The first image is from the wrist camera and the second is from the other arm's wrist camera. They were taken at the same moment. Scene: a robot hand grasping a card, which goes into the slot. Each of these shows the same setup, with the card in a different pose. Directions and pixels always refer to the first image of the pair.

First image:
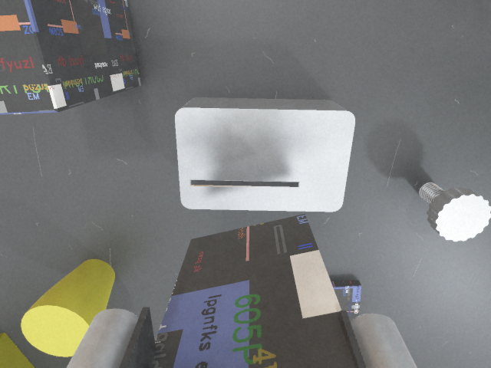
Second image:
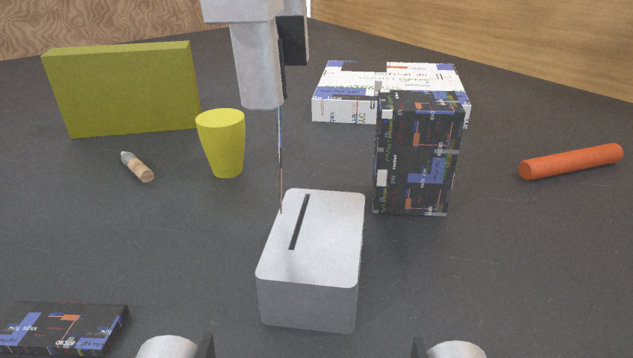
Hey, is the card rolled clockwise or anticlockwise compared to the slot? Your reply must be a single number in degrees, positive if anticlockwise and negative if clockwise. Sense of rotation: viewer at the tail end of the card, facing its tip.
15
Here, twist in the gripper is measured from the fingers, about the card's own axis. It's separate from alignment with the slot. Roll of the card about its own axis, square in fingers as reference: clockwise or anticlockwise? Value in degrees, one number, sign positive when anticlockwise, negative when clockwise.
15
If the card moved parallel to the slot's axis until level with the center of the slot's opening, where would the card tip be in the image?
[247, 203]
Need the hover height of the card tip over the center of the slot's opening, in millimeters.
24.4

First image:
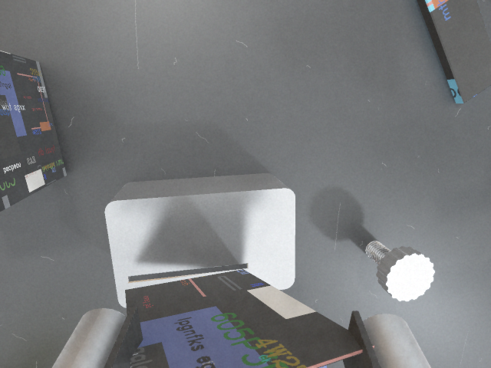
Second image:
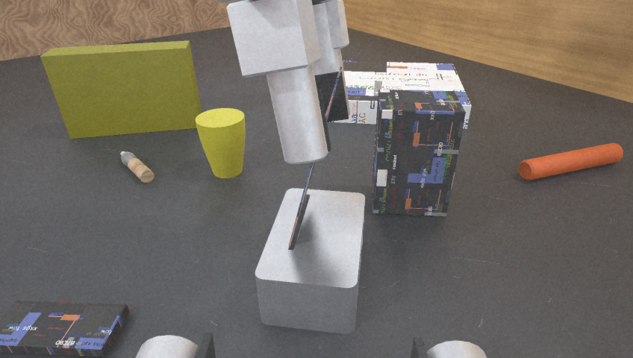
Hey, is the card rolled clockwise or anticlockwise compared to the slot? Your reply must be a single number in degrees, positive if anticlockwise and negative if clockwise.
-2
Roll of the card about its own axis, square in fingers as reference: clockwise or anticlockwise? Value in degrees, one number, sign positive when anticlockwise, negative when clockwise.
6
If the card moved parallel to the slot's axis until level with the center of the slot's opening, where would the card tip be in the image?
[188, 272]
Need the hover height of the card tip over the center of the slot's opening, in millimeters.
6.2

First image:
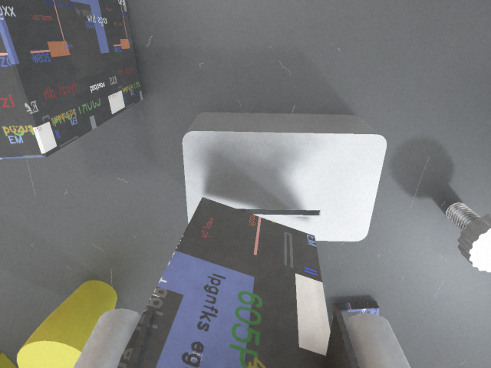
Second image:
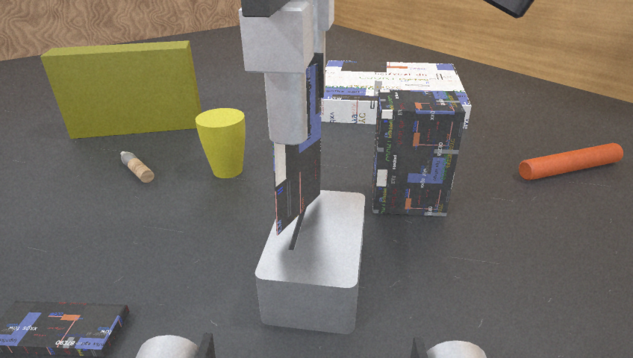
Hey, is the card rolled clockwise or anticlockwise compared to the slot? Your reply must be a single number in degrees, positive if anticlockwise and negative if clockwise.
-18
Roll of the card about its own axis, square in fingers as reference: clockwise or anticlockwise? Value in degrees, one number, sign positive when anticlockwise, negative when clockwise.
-18
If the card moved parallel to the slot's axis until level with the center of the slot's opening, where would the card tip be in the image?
[258, 212]
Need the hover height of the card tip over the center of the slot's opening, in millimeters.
4.2

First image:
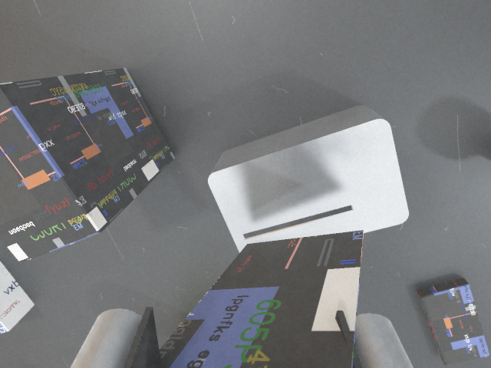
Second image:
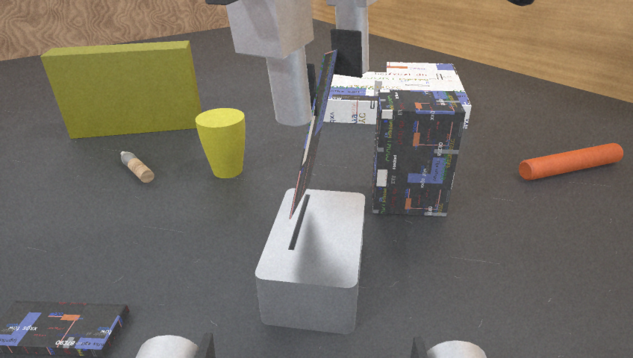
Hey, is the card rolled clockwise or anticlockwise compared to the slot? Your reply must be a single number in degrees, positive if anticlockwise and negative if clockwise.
-2
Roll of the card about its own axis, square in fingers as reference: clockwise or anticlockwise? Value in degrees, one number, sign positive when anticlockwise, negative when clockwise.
18
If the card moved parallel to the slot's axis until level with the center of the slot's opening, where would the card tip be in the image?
[299, 220]
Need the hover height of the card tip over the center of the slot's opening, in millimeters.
15.9
